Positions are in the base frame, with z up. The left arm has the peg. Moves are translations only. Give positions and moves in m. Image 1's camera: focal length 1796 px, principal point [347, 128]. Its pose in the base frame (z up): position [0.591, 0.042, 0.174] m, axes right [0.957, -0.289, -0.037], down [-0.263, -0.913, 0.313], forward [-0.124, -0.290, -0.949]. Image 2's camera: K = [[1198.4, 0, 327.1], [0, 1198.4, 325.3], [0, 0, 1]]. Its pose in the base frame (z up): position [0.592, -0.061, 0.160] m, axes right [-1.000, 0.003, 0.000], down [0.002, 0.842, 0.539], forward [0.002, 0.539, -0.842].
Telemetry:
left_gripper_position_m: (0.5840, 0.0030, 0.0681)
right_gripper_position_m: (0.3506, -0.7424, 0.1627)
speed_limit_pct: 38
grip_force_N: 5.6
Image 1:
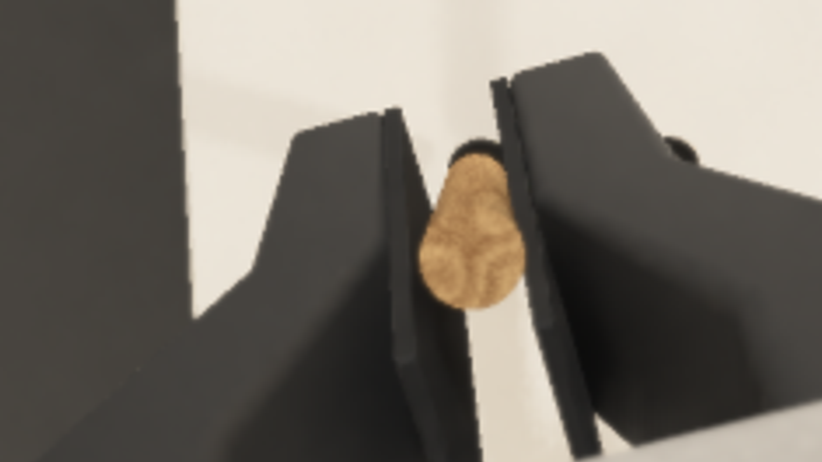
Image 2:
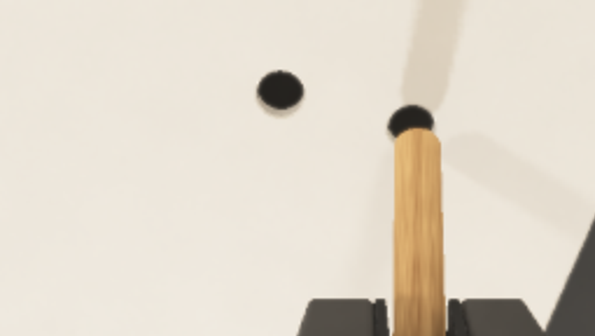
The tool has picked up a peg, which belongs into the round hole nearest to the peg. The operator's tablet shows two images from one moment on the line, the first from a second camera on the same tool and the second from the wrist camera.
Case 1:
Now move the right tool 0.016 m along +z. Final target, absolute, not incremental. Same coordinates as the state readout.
(0.3506, -0.7424, 0.1787)

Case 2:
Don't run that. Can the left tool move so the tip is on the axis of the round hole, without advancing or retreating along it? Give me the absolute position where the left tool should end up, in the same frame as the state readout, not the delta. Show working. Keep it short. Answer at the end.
Now at (0.5840, 0.0030, 0.0681)
Move by (0.0004, -0.0003, 0.0000)
x: 0.5840 + 0.0004 = 0.5844
y: 0.0030 - 0.0003 = 0.0027
z: 0.0681 + 0.0000 = 0.0681
Final answer: (0.5844, 0.0027, 0.0681)
